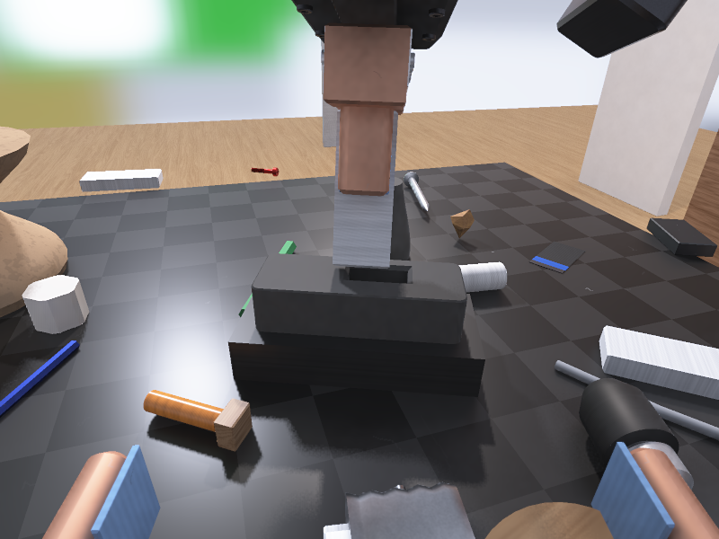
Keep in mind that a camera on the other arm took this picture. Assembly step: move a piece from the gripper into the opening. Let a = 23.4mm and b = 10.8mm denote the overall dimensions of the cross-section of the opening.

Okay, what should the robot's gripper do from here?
Tilt the piece's back end 16.8° toward the viewer, pivoting on its leading end. Move the piece 6.6 mm to the right. Then slide it straight in.

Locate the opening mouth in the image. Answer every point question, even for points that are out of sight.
[378, 272]

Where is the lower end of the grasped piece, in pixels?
[361, 265]

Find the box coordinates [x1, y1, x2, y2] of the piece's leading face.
[335, 262, 387, 268]

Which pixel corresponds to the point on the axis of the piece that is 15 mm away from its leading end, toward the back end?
[363, 227]

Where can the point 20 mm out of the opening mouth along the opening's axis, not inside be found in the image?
[380, 225]

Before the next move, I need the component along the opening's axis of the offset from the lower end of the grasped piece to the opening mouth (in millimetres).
2.8

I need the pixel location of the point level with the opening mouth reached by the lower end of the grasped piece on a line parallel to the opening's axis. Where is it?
[361, 271]

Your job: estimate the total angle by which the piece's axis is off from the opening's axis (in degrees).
16.8
